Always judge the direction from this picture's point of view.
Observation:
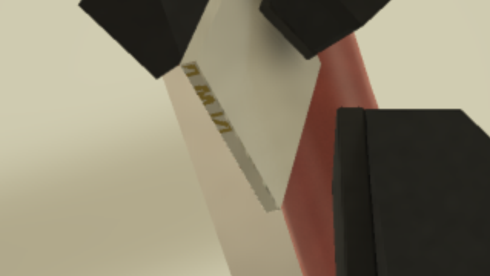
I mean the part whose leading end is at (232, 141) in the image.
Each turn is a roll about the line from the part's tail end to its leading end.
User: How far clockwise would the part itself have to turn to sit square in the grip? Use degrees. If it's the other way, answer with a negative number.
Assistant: -18
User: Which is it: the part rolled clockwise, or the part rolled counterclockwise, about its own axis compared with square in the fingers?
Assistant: Clockwise
